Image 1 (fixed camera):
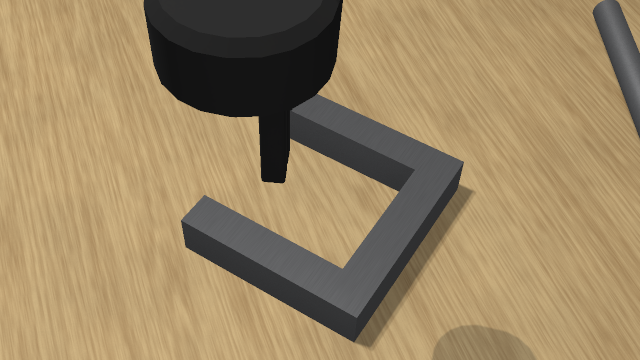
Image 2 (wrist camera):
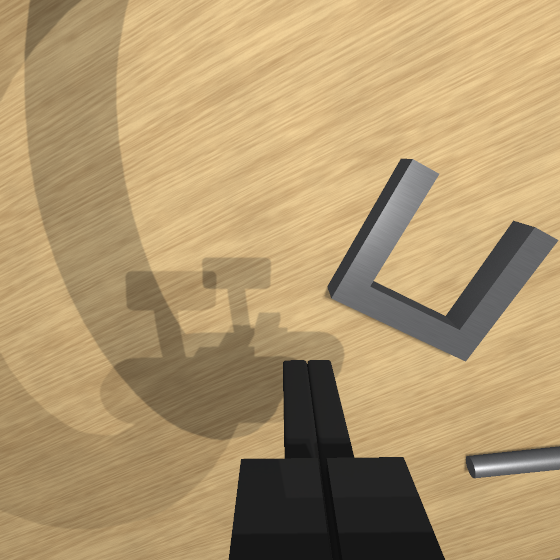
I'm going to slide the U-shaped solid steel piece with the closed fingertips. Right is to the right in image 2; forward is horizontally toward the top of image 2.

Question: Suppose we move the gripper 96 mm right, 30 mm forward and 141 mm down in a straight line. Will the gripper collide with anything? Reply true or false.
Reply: false
